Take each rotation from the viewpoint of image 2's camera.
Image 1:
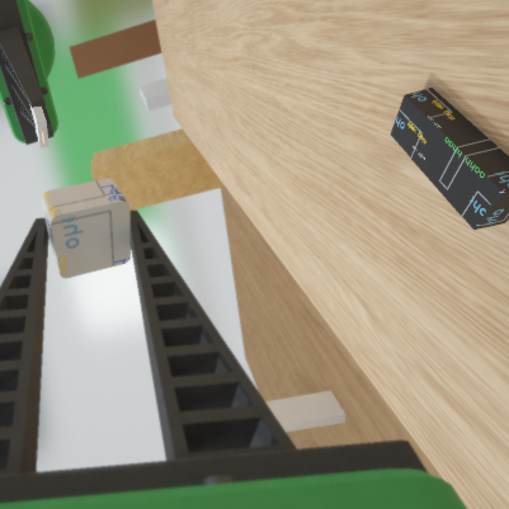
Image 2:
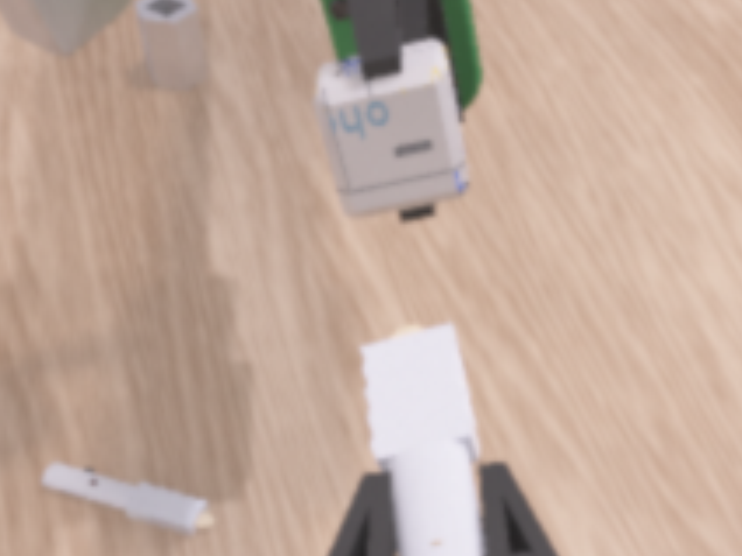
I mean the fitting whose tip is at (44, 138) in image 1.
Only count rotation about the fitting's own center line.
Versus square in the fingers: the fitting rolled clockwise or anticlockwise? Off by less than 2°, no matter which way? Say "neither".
anticlockwise
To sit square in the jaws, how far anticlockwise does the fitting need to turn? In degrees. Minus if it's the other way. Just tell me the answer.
-9.3
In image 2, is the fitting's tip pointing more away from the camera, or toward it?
away
